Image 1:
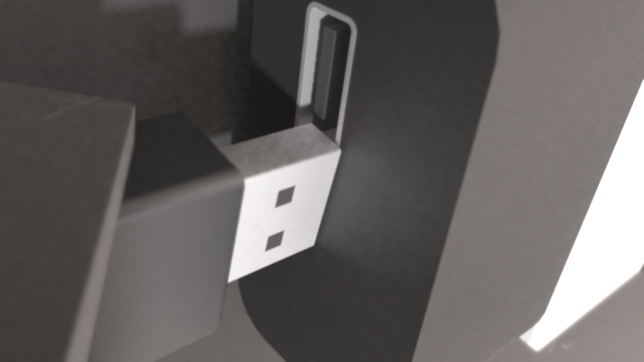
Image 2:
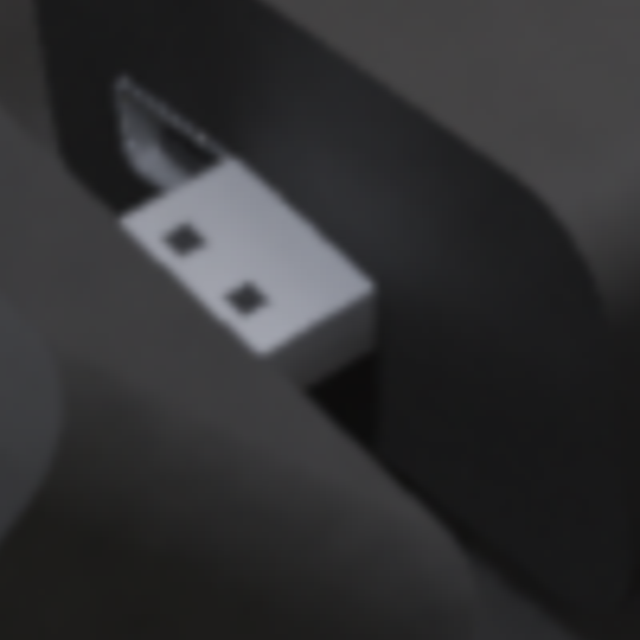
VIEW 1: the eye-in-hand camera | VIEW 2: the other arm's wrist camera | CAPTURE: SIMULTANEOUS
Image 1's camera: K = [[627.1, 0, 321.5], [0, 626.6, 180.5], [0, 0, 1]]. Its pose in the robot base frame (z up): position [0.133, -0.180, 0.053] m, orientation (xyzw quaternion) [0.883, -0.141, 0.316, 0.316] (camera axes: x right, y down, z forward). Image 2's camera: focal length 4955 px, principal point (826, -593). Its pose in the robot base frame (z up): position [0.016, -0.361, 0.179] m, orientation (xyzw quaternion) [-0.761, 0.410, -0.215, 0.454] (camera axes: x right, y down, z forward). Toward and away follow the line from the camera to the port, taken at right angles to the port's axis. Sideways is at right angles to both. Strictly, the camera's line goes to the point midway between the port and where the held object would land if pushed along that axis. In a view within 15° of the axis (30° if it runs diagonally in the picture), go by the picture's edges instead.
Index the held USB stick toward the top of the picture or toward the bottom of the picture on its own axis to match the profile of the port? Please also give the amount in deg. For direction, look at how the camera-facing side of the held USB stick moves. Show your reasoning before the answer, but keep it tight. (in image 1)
Across its tip, its midline runs from (299, 172) to (328, 200)
Matched to the port, that would run from (298, 175) to (329, 197)
So it's rolled about 8° toward the bottom of the picture
Answer: 8° up

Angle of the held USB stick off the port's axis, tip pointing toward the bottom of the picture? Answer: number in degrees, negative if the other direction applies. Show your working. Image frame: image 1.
Tip at (313, 186)
20 mm back along its center line: (110, 259)
If it were straight, that would be at (110, 259)
The difference has a component of 0.7 px toward the top of the picture
At about 13.28 px/mm, that's 0.7 / 13.28 = 0.1 mm
Its back end leans asin(0.1 / 20) = 0° that way
Answer: 0

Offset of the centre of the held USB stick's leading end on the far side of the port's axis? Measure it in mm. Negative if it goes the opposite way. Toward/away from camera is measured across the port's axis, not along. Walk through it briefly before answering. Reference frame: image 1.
Image 1: tip at (313, 186), port at (322, 86)
Image 2: tip at (305, 249), port at (196, 174)
Let g be the gap along the axis, d the offset away from image 1's camera, and s the offset downward in image 1
s ≈ 8.4 mm
In image 1 it looks 3.0 mm out along the axis: 0.77 g + 0.63 d - 0.06 s = 3.0
In image 2 it looks 6.1 mm across the axis (down is positive): 1.0 d + 0.1 s = 6.1
Solving: g = 0.2 mm, d = 5.3 mm
Answer: +5.3

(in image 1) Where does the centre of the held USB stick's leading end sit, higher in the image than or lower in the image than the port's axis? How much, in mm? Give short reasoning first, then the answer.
Tip at (313, 186), port at (322, 86)
Gap along the axis ≈ 0.2 mm
Pushed straight in, it lands at (314, 185)
Its miss has a component of 92.4 px toward the bottom of the picture
Scale that way ≈ 11.06 px/mm
Offset = 92.4 / 11.06 = 8.4 mm
Answer: 8.4 mm lower
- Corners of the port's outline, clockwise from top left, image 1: (311, 5), (353, 25), (332, 162), (297, 137)
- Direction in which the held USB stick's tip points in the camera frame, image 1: [0.75, -0.27, 0.60]
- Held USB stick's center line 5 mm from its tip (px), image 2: (227, 294)
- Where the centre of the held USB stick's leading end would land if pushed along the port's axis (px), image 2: (308, 248)

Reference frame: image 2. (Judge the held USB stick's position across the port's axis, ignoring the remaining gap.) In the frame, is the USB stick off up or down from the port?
down

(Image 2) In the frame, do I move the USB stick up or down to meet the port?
up
